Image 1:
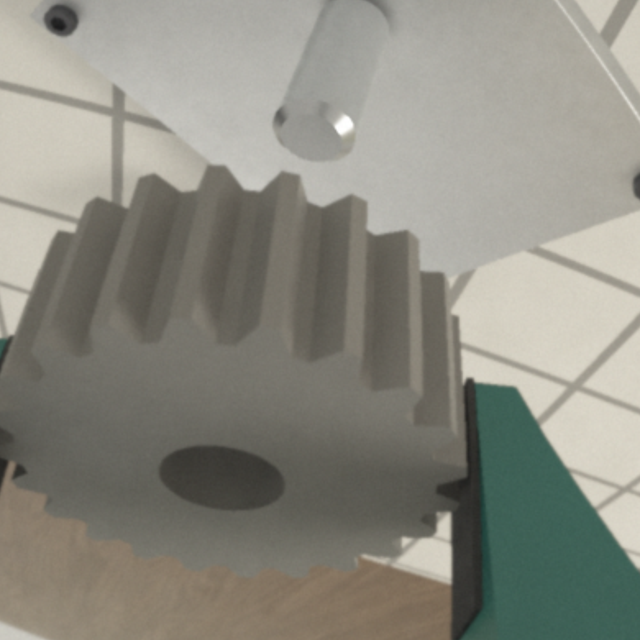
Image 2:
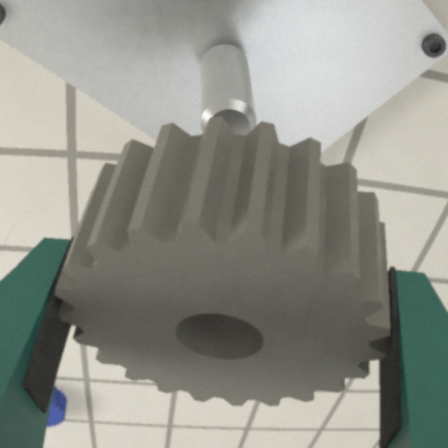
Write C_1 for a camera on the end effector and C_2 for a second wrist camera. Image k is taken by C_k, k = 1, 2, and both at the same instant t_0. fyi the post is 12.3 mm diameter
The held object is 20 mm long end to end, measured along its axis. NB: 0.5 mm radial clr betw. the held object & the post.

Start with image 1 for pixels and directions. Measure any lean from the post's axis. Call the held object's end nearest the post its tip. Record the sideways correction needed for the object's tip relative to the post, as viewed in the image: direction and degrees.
Right, 8°

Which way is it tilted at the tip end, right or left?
left

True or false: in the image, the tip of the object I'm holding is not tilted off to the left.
False

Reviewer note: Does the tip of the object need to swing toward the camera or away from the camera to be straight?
The tip needs to swing 8° toward the camera.

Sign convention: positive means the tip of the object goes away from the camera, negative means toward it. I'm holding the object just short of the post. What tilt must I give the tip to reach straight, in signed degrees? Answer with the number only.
-8

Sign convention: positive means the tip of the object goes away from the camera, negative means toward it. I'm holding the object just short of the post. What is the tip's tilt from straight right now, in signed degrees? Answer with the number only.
8
